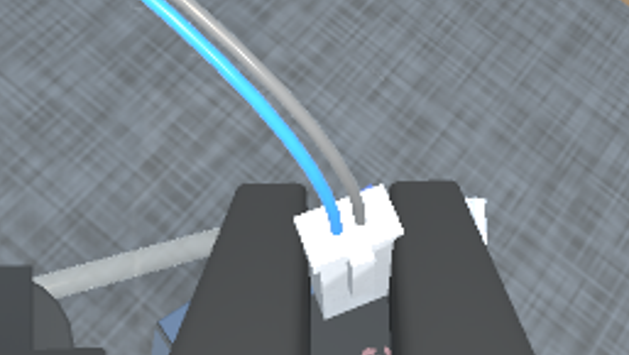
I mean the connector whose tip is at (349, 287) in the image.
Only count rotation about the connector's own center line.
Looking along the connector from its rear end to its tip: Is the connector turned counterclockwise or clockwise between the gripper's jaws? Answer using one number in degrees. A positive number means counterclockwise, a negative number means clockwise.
21
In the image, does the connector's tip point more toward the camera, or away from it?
Away
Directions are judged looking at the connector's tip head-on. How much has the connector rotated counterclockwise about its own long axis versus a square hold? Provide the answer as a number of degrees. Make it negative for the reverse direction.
-21
